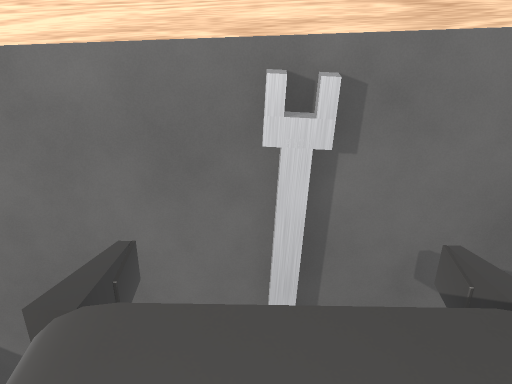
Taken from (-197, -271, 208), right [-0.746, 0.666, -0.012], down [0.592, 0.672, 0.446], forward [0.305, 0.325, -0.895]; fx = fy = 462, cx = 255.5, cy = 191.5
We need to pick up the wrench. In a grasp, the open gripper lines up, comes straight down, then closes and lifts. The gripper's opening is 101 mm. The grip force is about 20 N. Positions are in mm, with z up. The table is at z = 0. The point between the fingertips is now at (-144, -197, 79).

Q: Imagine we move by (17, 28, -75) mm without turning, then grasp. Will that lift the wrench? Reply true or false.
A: true

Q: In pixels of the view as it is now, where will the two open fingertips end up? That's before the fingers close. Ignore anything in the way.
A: (192, 229) and (389, 232)

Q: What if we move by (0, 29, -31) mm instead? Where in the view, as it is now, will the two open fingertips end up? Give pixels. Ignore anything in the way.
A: (209, 260) and (451, 263)
